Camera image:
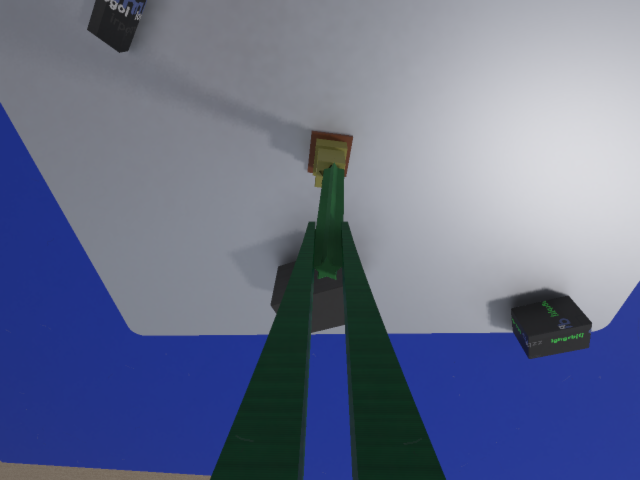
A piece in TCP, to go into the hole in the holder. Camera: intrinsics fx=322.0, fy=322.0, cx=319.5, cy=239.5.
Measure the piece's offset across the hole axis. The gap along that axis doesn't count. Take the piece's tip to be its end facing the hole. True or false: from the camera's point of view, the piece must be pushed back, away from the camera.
True
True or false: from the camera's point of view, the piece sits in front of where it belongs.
True
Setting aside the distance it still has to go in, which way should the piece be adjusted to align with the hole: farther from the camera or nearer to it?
Farther
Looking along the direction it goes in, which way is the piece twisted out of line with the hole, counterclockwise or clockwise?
It's twisted 7.6° counterclockwise out of line.
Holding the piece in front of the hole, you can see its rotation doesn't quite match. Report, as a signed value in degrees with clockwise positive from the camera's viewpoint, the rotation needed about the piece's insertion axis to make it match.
+7.6 degrees
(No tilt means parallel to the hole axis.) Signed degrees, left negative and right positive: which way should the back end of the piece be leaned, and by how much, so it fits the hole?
+2.6°
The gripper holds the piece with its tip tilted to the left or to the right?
The tip is tilted to the right.
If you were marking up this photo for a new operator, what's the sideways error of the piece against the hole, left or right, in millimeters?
Right, 2.9 mm
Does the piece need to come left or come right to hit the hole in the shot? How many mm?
Left, 2.9 mm
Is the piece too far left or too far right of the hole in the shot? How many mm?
Right, 2.9 mm
